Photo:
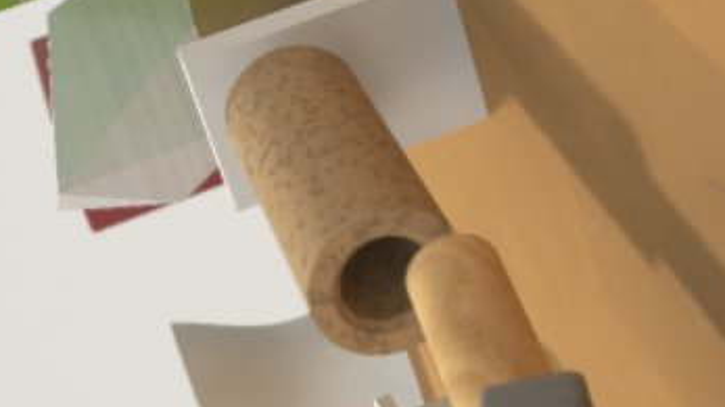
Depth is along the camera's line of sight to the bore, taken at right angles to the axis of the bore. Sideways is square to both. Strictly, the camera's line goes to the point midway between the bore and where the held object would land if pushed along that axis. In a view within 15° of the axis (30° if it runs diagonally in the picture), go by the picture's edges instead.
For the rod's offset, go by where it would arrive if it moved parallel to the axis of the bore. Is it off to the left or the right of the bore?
right
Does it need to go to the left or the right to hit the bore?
left
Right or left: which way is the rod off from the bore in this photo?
It's off to the right.
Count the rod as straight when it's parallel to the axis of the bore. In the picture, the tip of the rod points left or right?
right
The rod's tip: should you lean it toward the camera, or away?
away
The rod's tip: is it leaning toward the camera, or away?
toward
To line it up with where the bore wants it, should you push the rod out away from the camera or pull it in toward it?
Push out
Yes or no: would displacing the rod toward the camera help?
No
